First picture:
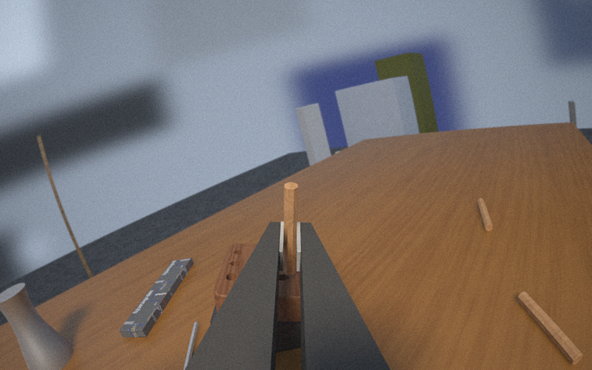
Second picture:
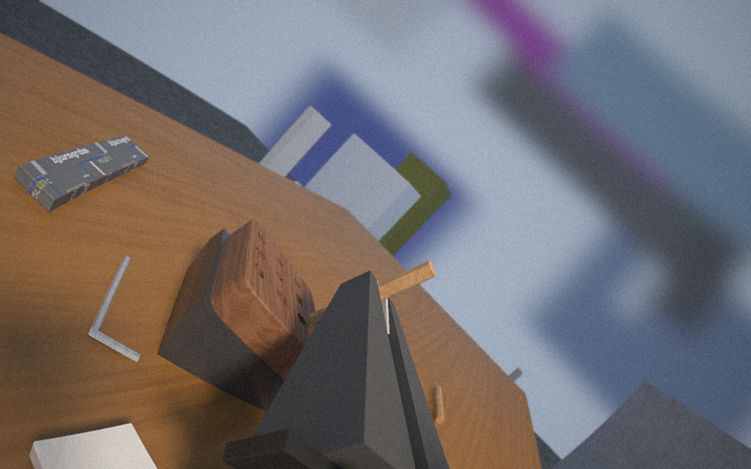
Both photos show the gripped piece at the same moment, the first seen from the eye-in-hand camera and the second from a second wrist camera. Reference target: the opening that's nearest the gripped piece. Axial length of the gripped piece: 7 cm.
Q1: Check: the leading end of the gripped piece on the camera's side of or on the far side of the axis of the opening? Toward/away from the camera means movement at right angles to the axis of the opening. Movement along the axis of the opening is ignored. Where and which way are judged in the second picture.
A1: Far side
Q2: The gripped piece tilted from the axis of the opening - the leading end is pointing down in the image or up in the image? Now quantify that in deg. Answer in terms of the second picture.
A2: 7° up
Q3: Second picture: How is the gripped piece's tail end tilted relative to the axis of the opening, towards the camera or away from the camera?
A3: Towards
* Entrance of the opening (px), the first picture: (282,277)
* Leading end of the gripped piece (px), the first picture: (289,271)
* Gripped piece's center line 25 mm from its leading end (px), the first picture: (290,245)
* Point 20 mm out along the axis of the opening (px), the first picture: (282,253)
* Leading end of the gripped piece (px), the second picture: (314,320)
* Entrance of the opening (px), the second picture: (302,320)
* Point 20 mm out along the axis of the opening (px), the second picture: (333,301)
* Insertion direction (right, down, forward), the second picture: [-0.84, 0.54, 0.00]
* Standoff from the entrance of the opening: 4.5 mm
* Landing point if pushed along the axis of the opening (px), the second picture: (307,324)
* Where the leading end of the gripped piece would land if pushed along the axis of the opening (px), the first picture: (289,276)
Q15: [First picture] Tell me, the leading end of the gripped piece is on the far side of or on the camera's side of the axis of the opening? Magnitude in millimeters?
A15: 1.1 mm to the far side
